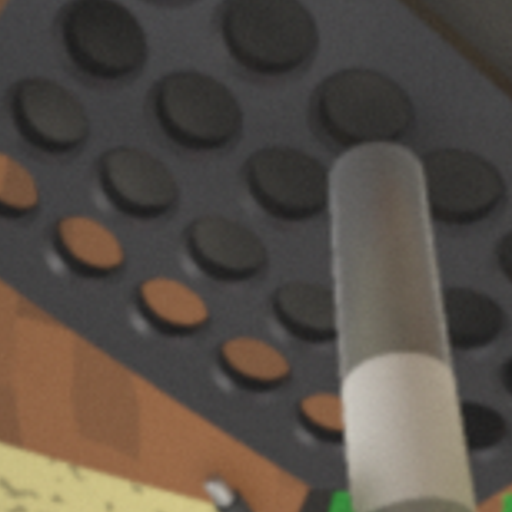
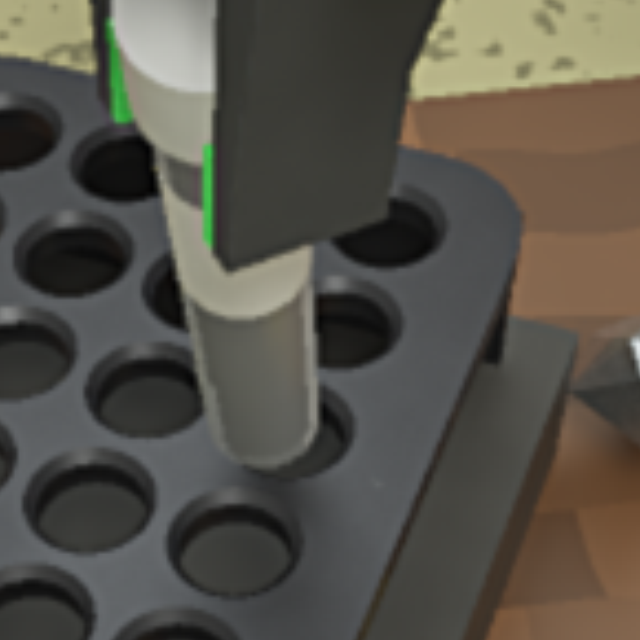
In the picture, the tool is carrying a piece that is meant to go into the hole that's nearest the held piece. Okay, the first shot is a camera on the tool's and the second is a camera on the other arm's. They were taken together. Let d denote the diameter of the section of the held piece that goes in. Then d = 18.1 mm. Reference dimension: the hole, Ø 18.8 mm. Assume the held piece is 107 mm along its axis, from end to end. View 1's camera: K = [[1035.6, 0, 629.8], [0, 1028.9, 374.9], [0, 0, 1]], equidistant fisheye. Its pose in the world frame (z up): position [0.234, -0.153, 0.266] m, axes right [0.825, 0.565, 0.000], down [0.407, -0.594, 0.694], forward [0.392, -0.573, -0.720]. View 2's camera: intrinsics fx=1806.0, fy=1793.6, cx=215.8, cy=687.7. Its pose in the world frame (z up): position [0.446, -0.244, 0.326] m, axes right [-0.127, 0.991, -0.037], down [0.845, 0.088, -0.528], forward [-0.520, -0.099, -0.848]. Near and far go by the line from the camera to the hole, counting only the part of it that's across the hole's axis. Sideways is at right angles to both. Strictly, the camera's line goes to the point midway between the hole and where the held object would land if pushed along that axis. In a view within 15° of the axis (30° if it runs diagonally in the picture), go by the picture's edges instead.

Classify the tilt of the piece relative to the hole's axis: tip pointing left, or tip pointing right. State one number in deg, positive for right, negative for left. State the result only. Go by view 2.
2.1

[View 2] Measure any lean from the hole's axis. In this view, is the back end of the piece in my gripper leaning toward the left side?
Yes

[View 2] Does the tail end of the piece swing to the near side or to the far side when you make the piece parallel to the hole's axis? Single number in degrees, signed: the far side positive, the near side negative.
16.1

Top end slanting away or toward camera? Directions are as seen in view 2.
toward

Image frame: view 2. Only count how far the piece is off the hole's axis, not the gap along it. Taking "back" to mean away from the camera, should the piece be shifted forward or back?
back

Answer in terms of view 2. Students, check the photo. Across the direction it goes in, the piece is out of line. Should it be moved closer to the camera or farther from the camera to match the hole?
Farther
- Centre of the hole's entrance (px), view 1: (360, 117)
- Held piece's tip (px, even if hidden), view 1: (376, 174)
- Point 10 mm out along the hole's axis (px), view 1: (350, 143)
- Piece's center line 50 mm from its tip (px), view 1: (396, 374)
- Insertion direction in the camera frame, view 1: [0.00, -0.69, 0.72]
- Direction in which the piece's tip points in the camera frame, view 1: [-0.23, -0.78, 0.58]
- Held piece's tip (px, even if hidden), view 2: (263, 419)
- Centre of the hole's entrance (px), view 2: (289, 427)
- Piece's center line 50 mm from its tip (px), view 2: (244, 268)
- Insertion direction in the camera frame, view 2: [0.04, 0.53, 0.85]
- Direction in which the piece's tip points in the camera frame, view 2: [0.07, 0.27, 0.96]
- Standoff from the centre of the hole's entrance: 11 mm
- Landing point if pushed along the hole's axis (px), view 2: (264, 460)
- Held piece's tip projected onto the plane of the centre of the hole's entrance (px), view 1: (386, 146)
